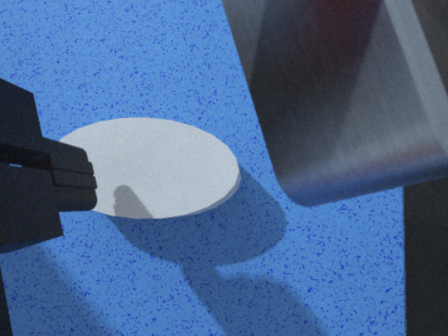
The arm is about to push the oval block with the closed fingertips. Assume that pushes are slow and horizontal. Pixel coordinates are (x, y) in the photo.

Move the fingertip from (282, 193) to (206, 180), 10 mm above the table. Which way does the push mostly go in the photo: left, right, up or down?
left

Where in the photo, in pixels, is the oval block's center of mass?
(151, 170)

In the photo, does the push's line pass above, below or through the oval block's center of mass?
Through it

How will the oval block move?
It slides along with almost no turn.
